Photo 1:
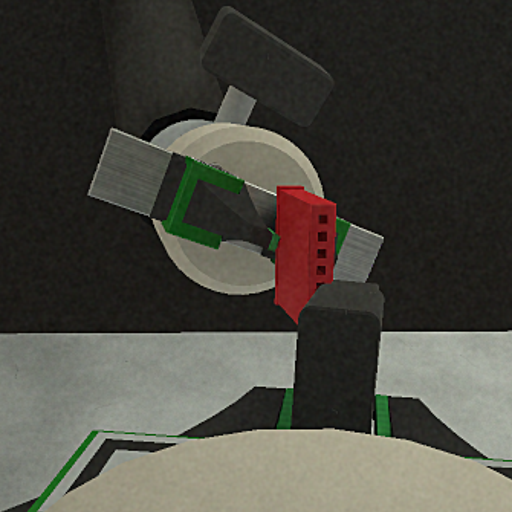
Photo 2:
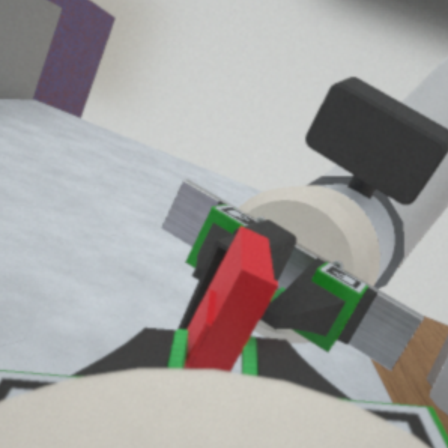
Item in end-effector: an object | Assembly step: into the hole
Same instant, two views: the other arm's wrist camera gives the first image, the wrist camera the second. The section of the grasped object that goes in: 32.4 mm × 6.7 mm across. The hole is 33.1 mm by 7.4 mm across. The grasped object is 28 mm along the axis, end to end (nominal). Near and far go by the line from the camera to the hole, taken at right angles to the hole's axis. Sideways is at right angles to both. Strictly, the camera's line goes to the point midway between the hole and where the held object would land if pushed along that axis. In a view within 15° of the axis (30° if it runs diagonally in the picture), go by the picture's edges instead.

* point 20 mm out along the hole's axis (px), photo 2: [164, 325]
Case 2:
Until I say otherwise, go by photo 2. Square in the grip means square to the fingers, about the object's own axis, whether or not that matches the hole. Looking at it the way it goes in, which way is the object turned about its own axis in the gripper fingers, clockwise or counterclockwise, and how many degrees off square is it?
21° clockwise
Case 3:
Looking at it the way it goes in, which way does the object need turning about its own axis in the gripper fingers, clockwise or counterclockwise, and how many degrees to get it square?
21° counterclockwise
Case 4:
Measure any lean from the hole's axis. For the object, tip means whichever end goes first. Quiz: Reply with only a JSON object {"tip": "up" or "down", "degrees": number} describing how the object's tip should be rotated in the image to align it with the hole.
{"tip": "down", "degrees": 21}
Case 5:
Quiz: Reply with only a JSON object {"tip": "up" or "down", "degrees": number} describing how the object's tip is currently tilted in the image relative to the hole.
{"tip": "up", "degrees": 21}
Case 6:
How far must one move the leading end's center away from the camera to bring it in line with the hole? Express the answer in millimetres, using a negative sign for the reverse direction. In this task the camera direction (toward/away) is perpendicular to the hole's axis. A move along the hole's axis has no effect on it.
18.9
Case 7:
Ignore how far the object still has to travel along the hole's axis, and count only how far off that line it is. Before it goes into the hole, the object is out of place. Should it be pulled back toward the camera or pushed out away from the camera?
Pushed out
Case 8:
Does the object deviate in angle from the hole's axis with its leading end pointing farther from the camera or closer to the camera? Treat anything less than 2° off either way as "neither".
farther
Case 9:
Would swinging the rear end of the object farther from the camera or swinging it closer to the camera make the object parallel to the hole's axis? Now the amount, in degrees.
farther, 20°
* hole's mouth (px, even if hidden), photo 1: [348, 362]
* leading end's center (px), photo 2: [222, 292]
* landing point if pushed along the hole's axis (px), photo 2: [259, 274]
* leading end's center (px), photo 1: [321, 270]
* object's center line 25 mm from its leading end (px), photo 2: [218, 347]
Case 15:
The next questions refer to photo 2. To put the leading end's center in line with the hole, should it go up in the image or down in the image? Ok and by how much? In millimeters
down, 0.8 mm
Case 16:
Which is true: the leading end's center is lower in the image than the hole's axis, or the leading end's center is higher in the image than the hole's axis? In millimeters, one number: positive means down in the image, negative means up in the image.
-0.8
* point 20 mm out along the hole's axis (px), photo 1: [356, 337]
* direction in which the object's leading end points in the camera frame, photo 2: [0.02, -0.28, 0.96]
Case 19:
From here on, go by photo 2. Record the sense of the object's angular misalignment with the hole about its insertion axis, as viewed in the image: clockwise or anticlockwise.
clockwise
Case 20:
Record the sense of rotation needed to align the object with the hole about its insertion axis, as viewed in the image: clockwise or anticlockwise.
anticlockwise
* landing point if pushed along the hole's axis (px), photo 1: [308, 285]
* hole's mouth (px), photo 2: [206, 304]
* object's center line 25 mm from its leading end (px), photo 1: [290, 247]
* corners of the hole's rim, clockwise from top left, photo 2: [218, 246], [240, 260], [195, 359], [175, 344]
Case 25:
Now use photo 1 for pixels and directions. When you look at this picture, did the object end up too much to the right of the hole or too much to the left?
left
